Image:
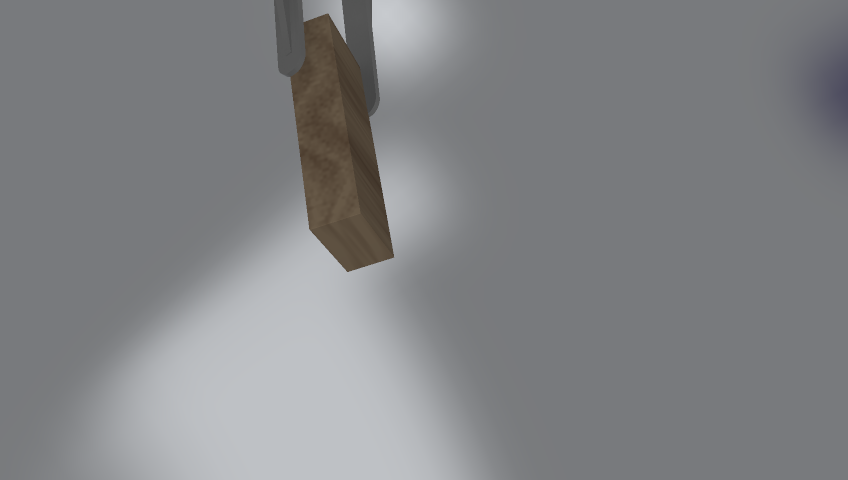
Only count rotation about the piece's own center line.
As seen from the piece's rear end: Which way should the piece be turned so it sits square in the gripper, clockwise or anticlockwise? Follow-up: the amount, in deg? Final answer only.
clockwise, 24°
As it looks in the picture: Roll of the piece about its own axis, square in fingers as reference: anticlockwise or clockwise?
clockwise
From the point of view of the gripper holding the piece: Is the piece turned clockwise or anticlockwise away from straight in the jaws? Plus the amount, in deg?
anticlockwise, 24°
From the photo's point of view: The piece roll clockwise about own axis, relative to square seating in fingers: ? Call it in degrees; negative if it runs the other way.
24
